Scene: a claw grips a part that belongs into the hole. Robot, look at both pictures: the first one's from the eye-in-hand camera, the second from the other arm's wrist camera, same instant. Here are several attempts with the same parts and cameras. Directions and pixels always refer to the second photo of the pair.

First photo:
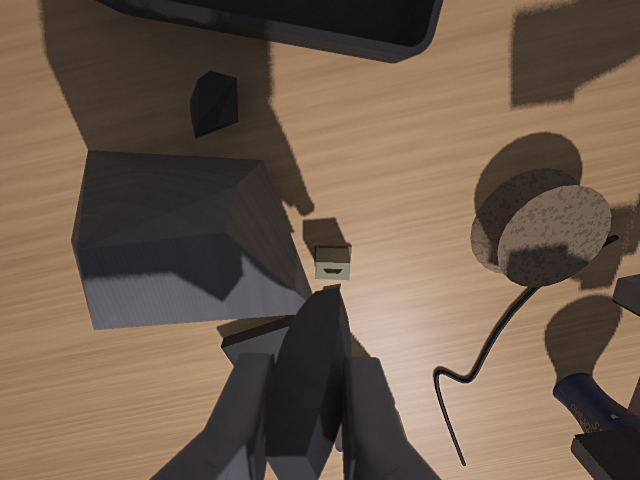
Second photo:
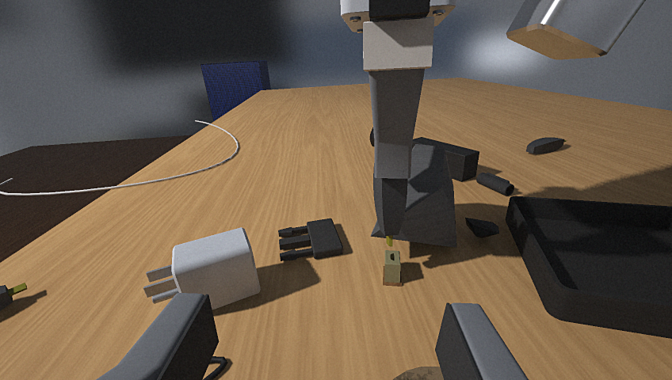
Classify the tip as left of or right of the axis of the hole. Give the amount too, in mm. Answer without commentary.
left, 2.2 mm
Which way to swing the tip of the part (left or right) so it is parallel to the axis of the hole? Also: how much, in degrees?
left, 1°

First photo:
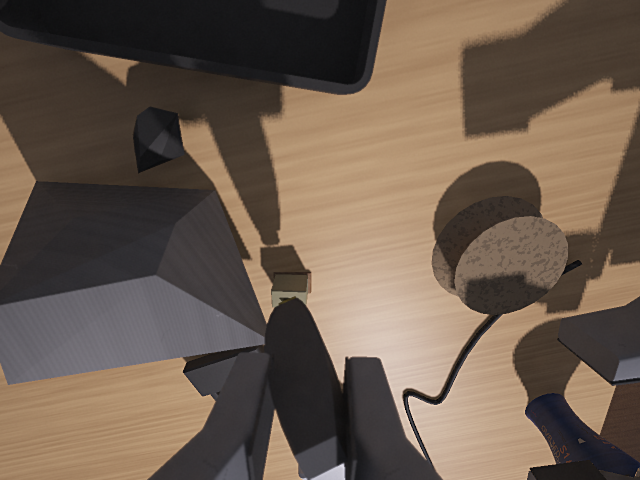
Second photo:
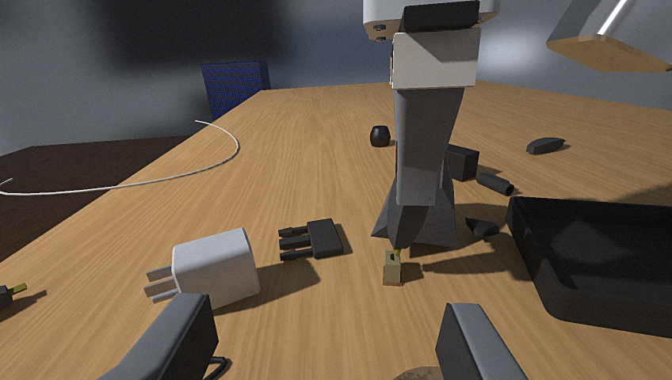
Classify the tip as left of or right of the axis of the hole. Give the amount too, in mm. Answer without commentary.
right, 1.7 mm
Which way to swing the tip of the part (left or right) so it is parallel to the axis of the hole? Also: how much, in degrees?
right, 9°

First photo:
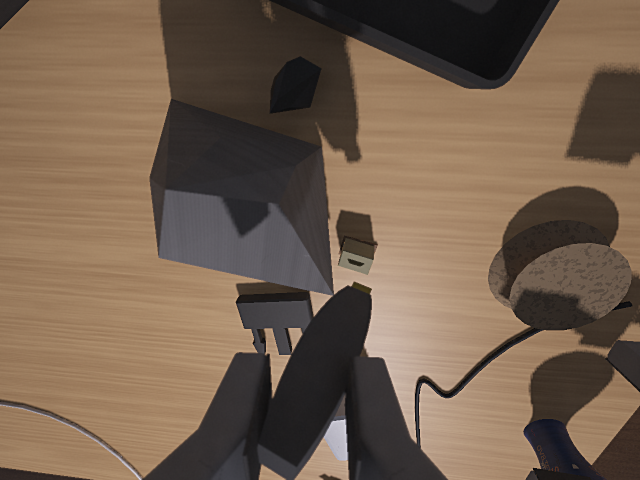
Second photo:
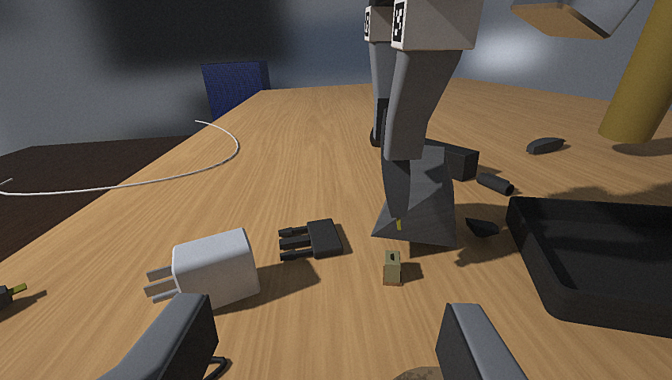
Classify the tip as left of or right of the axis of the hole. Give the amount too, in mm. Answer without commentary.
right, 3.3 mm
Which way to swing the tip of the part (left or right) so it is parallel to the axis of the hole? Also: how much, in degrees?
left, 5°
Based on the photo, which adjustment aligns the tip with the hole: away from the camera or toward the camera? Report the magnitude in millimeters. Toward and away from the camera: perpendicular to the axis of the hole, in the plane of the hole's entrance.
away, 3.5 mm

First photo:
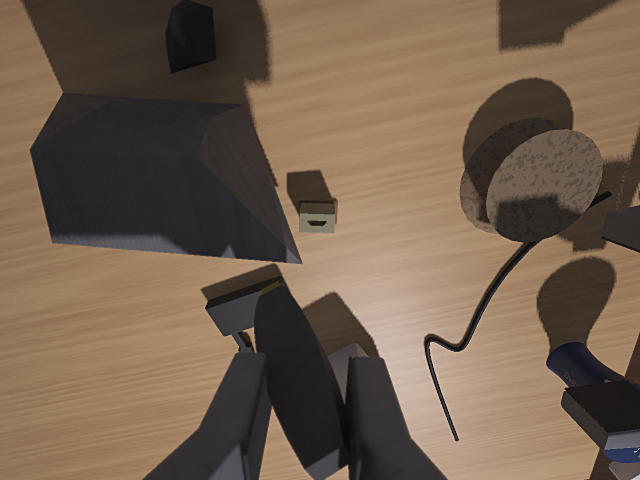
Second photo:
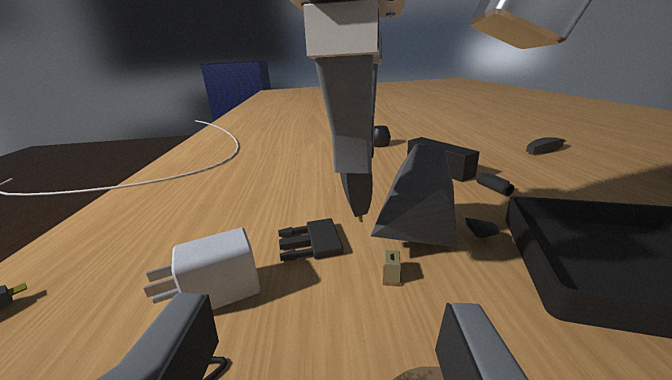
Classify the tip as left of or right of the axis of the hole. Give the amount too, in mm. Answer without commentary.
left, 20.9 mm
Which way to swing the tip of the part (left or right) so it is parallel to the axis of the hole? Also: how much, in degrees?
left, 2°
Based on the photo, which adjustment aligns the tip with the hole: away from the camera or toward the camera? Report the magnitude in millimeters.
toward, 18.3 mm
